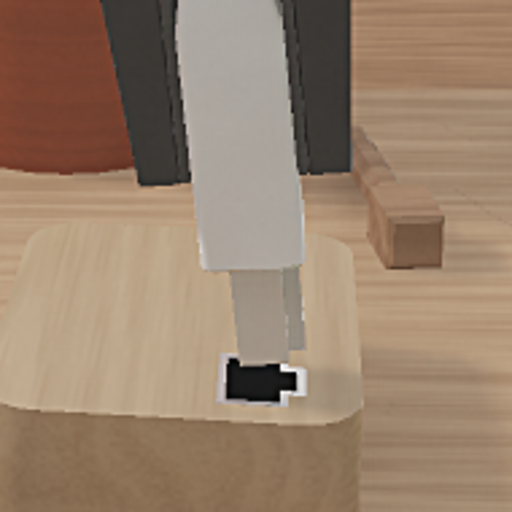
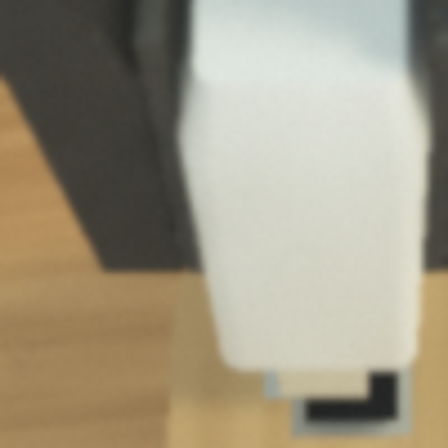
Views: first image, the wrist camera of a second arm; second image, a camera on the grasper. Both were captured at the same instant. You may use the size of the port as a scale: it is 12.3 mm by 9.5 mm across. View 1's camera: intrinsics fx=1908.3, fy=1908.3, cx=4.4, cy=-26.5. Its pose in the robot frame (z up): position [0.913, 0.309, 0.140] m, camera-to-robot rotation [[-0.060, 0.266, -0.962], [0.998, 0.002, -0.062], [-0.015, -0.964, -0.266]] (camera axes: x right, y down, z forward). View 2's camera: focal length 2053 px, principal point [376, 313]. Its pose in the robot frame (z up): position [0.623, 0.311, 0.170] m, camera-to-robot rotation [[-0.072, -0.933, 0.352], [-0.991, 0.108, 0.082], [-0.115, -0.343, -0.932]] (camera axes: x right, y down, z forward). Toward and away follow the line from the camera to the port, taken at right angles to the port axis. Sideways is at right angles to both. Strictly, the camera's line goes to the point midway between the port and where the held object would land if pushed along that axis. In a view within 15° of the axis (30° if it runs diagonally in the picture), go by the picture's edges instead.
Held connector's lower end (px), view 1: [265, 344]
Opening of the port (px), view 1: [253, 379]
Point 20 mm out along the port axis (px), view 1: [256, 242]
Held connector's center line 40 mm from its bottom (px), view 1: [235, 63]
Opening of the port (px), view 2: [352, 348]
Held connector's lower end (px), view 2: [325, 326]
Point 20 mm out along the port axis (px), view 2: [316, 255]
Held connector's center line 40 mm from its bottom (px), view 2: [309, 78]
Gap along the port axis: 5.3 mm
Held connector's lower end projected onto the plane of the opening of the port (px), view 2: [334, 349]
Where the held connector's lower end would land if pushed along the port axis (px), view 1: [264, 380]
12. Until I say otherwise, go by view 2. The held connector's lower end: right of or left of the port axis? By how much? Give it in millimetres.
Left, 1.4 mm
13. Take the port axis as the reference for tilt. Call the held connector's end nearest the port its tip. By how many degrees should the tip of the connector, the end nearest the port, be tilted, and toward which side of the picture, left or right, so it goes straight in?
7° to the right
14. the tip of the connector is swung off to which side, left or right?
left
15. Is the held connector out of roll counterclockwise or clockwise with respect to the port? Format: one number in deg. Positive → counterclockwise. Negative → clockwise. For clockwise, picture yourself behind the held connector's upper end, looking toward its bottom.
1
